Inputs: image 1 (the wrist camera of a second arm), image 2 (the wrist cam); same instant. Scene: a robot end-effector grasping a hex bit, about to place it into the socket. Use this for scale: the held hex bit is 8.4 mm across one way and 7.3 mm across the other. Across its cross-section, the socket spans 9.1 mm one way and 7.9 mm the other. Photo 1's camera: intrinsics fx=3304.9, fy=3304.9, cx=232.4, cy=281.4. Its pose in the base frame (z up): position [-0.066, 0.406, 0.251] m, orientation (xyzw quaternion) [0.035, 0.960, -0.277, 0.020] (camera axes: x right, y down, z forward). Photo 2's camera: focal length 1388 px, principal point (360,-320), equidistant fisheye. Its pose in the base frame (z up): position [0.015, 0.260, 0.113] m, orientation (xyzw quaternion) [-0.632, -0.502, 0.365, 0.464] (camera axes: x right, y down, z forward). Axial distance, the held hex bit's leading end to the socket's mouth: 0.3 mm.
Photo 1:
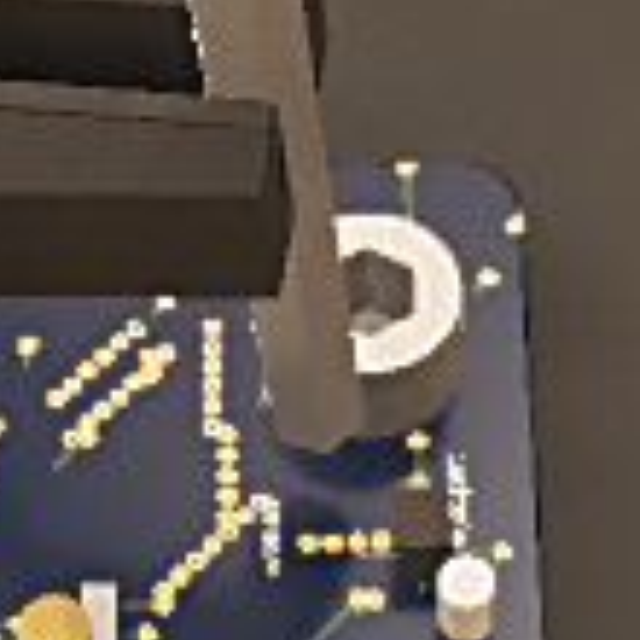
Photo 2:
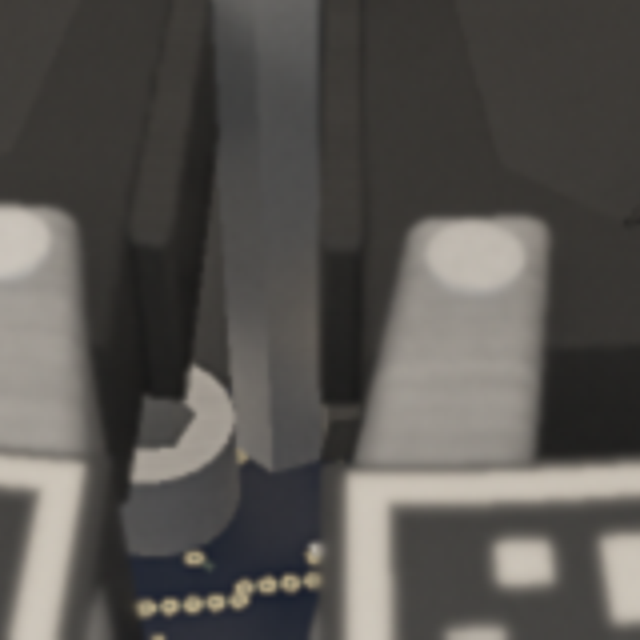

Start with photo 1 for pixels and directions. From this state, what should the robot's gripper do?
Swing the hex bit's top 3° right, pivoting on its tip. Twist it 11° clockwise, as seen from its top. Move the hex bit 5 mm right and 12 mm to the far side. Then guide it straight in.
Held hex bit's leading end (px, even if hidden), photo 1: (317,413)
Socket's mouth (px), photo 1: (367,291)
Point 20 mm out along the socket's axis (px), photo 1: (361,156)
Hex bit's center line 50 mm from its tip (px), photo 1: (253,52)
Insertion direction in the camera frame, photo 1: [0.06, 0.53, 0.85]
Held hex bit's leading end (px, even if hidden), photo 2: (282,439)
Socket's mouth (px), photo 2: (146,417)
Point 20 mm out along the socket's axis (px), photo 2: (125,255)
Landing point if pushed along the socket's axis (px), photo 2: (282,441)
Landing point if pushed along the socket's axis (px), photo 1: (317,414)
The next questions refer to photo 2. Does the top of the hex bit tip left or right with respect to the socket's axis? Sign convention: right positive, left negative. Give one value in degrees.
0
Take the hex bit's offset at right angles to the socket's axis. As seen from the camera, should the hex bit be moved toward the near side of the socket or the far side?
far
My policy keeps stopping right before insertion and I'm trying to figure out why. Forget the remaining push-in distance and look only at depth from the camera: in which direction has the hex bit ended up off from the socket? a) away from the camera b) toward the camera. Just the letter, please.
b
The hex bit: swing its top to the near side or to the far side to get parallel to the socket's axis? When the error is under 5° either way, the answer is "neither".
neither
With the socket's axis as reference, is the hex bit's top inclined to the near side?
Yes
